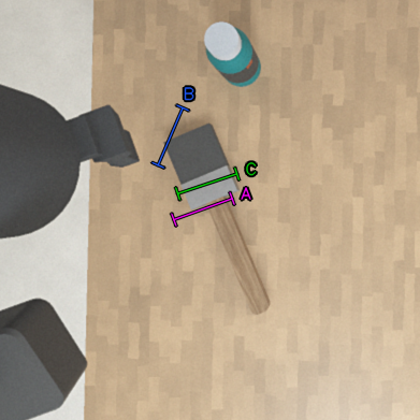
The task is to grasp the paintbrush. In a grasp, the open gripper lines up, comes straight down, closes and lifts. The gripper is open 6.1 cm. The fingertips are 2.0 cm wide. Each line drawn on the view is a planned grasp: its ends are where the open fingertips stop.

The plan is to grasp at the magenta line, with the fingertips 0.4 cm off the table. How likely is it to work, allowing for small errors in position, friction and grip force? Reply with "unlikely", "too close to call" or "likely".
unlikely
